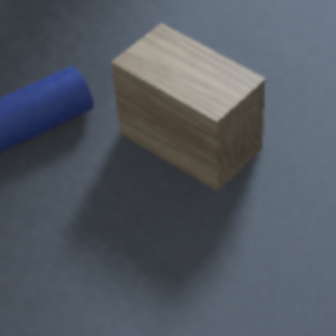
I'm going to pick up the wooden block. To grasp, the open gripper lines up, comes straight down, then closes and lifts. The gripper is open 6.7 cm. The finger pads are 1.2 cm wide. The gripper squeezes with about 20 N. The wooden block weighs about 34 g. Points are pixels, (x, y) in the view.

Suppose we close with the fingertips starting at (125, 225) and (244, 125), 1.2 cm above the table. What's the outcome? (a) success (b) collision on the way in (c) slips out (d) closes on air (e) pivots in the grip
b
